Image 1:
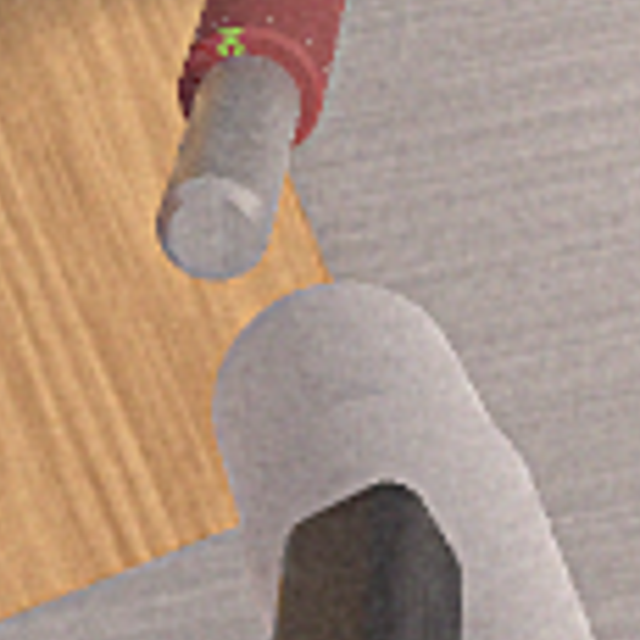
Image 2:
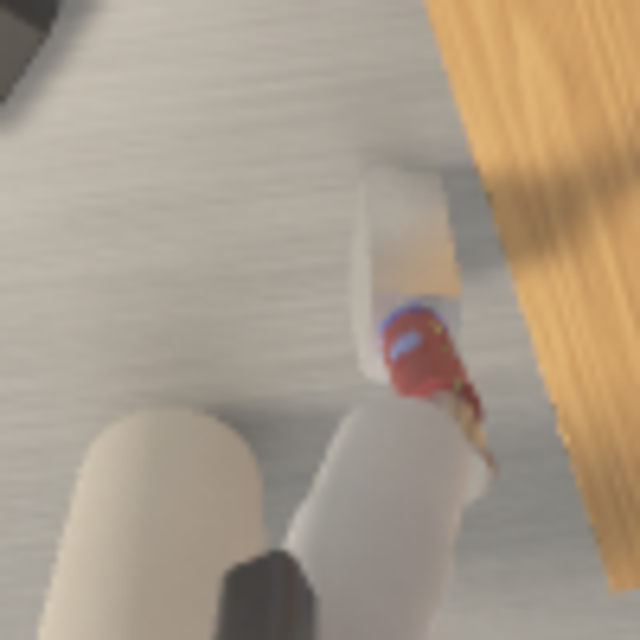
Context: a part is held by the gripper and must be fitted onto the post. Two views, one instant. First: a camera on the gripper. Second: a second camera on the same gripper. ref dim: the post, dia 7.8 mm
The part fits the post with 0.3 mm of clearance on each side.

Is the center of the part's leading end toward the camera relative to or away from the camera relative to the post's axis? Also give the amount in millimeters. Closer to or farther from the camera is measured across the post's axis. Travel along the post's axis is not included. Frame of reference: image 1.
Away, 4 mm

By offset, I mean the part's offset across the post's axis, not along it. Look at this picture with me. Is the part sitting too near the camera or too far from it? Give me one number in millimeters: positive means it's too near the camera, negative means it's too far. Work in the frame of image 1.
-4 mm

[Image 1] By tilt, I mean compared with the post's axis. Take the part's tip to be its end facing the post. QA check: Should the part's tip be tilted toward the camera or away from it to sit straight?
The tip should be tilted 11° toward the camera.

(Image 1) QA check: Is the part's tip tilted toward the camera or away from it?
The tip is tilted 11° away from the camera.

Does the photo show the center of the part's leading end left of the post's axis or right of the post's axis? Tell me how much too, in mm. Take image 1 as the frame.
Right, 10 mm

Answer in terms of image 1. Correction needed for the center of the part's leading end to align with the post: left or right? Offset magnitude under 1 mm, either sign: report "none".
Left

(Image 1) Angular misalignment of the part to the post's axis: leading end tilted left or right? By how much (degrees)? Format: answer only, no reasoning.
Left, 11°

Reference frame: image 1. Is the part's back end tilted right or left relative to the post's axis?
Right
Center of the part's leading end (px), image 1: (336, 400)
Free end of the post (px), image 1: (211, 235)
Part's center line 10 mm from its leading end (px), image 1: (360, 458)
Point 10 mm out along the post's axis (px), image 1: (192, 303)
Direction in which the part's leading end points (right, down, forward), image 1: [-0.19, -0.16, 0.97]
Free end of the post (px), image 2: (465, 474)
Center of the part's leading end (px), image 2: (402, 458)
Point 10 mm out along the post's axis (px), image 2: (476, 503)
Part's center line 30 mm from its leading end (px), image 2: (355, 594)
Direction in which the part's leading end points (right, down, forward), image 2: [0.20, -0.29, 0.94]
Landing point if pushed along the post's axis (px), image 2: (393, 426)
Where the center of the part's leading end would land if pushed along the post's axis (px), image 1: (351, 313)

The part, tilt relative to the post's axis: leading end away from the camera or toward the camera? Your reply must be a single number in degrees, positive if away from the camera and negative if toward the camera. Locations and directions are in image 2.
-3

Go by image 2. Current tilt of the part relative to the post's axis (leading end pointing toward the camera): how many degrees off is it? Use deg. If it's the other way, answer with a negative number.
3

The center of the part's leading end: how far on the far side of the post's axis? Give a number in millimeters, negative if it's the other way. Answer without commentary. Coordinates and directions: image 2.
-9

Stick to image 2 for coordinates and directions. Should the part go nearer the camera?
No
